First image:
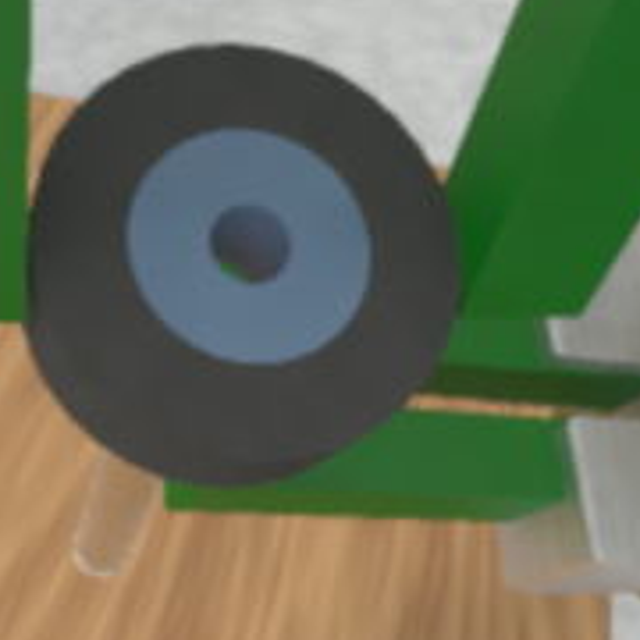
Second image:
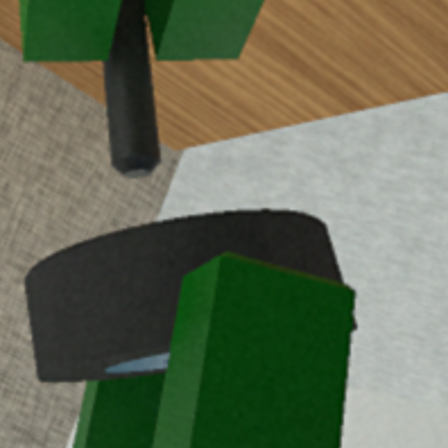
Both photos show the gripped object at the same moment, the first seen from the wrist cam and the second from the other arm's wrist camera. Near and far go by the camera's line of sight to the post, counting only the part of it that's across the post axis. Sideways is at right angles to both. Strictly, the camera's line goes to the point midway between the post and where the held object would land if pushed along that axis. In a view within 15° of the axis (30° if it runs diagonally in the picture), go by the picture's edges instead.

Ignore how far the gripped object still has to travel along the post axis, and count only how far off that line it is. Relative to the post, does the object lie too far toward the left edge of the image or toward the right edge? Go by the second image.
It lies too far toward the right edge.
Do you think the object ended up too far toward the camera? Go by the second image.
No
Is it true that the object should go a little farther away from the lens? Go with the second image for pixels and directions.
No
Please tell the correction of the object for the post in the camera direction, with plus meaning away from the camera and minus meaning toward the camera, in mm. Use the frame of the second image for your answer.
-1 mm
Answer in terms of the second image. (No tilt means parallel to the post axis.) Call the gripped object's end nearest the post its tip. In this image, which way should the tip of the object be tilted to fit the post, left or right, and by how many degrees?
Right, 6 degrees
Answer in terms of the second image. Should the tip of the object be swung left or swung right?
It should be swung right.
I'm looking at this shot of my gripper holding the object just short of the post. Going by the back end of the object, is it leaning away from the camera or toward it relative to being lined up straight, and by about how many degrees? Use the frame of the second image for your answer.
Toward the camera, 2°
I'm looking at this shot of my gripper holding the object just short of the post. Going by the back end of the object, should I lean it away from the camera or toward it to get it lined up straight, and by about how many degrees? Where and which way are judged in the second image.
Away from the camera, 2°
